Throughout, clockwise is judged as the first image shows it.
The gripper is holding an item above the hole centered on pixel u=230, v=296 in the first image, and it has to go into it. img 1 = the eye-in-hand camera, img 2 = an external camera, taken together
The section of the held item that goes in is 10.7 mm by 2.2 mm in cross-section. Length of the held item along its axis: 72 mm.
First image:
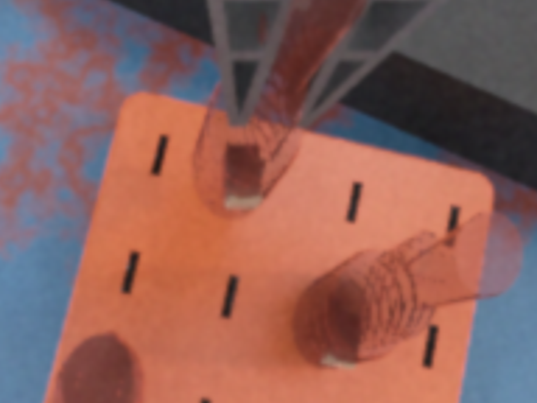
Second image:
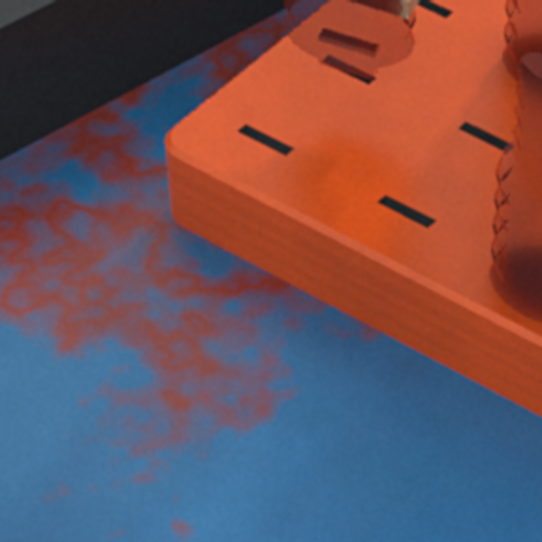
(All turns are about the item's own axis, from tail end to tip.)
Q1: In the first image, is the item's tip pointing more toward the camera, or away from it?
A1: away
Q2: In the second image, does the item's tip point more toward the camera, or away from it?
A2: away
